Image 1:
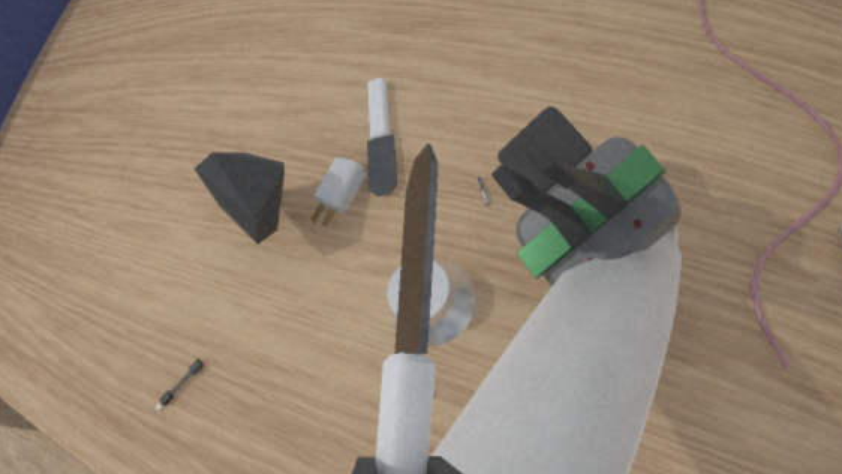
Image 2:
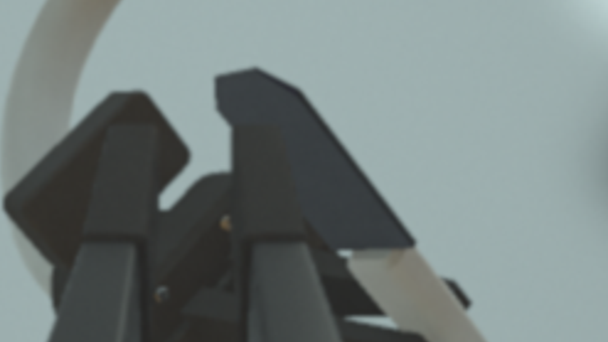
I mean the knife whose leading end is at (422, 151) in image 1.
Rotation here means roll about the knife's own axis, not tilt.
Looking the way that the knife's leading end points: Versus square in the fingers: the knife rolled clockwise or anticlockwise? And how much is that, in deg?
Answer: clockwise, 10 deg

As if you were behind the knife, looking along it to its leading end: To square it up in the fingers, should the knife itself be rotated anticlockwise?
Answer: yes

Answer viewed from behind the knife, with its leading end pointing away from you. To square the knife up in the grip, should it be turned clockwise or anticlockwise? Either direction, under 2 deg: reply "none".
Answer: anticlockwise

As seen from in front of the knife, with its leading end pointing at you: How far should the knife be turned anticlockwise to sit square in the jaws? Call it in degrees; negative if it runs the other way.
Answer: -10
